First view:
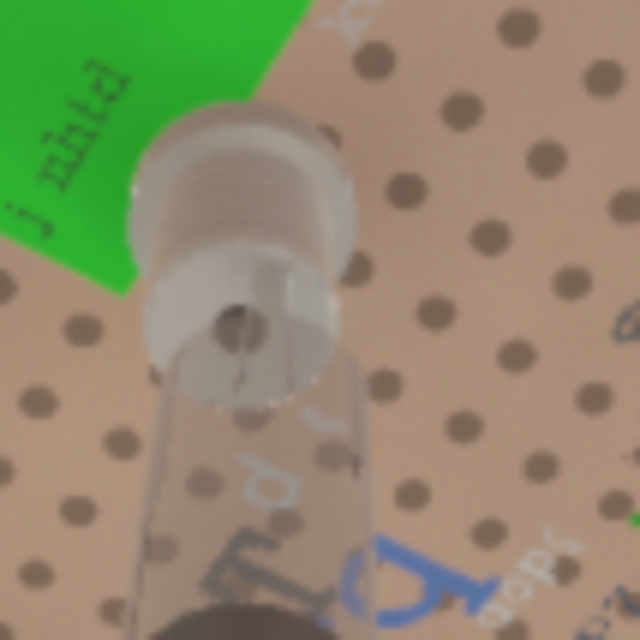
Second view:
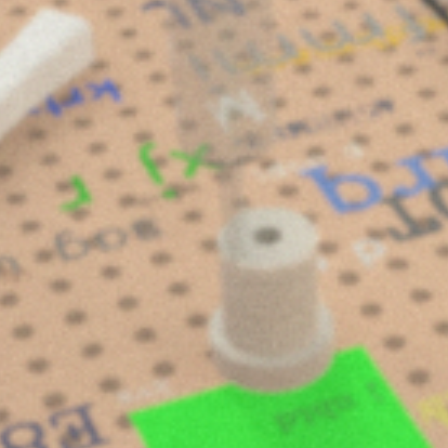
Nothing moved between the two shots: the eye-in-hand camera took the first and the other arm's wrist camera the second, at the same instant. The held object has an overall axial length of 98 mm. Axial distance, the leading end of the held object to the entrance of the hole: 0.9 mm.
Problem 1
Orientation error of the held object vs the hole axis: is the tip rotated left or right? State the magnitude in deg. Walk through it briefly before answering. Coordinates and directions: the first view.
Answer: Tip at [271, 281]
30 mm back along its center line: [258, 498]
If it were straight, that would be at [274, 521]
The difference has a component of 16.6 px left
At about 17.24 px/mm, that's 16.6 / 17.24 = 1.0 mm
Its tail end leans asin(1.0 / 30) = 2° that way, so its tip points right
So: 2° right

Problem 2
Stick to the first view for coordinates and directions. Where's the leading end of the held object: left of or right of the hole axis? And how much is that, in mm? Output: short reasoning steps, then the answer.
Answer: Tip at [271, 281], hole at [240, 330]
Gap along the axis ≈ 0.9 mm
Pushed straight in, it lands at [271, 275]
Its miss has a component of 30.3 px right
Scale that way ≈ 13.85 px/mm
Offset = 30.3 / 13.85 = 2.2 mm
So: 2.2 mm right

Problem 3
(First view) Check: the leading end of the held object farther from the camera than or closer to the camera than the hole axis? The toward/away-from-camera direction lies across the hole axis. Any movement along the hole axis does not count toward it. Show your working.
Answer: The first view: tip at [271, 281], hole at [240, 330]
The second view: tip at [234, 241], hole at [267, 235]
Let g be the gap along the axis, d the offset away from the first view's camera, and s the offset to the right in the first view
s ≈ 2.2 mm
In the first view it looks -3.5 mm out along the axis: 0.49 g + 0.87 d - 0.01 s = -3.5
In the second view it looks -0.6 mm out along the axis: 0.79 g + 0.47 d + 0.39 s = -0.6
Solving: g = 0.8 mm, d = -4.4 mm
So: closer

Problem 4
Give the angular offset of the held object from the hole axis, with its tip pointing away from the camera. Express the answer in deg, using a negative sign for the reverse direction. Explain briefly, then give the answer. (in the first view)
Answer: If it were straight, the held object would be seen about 28° from end-on
It's seen about 25° from end-on
Its tail end leans 28 - 25 = 3° closer to the camera, so its tip points farther from the camera
So: 3

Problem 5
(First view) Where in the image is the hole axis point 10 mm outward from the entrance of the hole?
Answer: [239, 401]

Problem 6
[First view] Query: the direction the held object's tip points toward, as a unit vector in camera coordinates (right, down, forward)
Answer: [0.01, -0.45, 0.90]

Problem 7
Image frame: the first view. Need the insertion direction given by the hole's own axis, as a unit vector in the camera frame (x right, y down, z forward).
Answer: [-0.02, -0.49, 0.87]

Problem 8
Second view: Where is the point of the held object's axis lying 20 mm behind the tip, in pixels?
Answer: [227, 128]

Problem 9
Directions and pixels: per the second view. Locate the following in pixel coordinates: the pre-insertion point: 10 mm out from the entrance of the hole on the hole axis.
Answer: [264, 178]

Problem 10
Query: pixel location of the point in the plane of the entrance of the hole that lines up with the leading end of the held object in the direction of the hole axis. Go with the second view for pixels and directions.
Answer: [235, 246]
